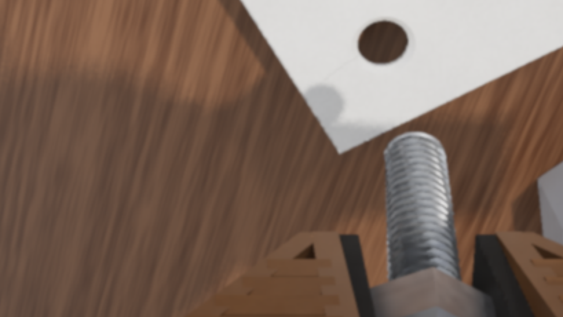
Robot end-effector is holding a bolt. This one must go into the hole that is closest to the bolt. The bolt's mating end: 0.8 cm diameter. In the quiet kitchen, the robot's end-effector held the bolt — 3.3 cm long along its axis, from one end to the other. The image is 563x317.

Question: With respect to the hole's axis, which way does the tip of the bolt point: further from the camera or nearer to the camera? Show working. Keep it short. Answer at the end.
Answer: If it were straight, the bolt would be seen about 35° from end-on
It's seen about 38° from end-on
Its back end leans 38 - 35 = 3° further from the camera, so its tip points nearer to the camera
Final answer: Nearer
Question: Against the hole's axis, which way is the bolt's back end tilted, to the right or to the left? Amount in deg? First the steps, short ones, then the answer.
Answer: Tip at x=414, y=154
20 mm back along its center line: x=423, y=269
If it were straight, that would be at x=445, y=258
The difference has a component of 24.0 px to the left
At about 9.13 px/mm, that's 24.0 / 9.13 = 2.6 mm
Its back end leans asin(2.6 / 20) = 7° that way, so its tip points to the right
Final answer: Left, 7 degrees
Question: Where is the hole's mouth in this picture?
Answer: x=383, y=45
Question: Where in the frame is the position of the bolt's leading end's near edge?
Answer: x=407, y=131
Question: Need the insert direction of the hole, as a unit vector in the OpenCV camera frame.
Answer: [0.00, -0.38, 0.92]
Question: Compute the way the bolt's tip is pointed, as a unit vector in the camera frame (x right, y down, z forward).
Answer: [0.11, -0.45, 0.88]
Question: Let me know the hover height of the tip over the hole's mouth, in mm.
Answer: 31.3 mm
